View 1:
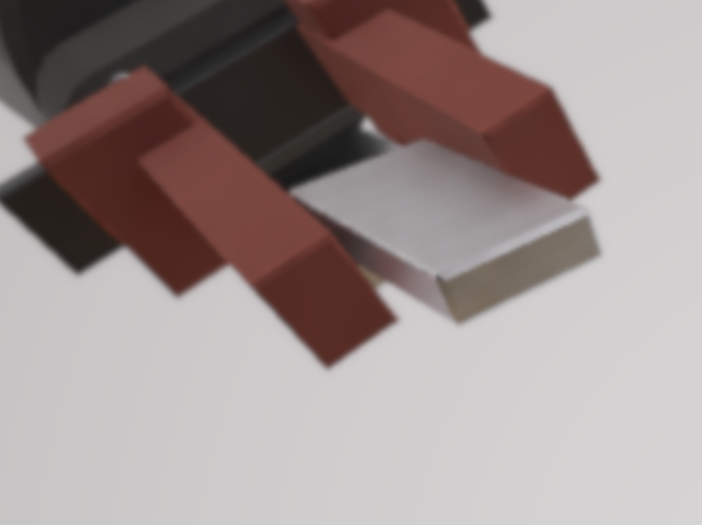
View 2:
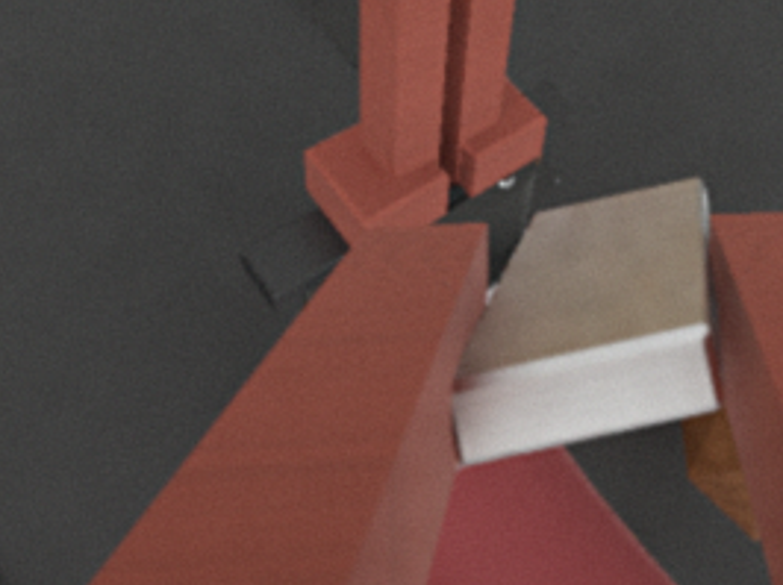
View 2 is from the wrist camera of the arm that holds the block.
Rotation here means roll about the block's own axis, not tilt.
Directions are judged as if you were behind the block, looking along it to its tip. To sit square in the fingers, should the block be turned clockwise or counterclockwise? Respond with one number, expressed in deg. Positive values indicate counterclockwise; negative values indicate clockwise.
-12
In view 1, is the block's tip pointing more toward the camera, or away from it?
Toward
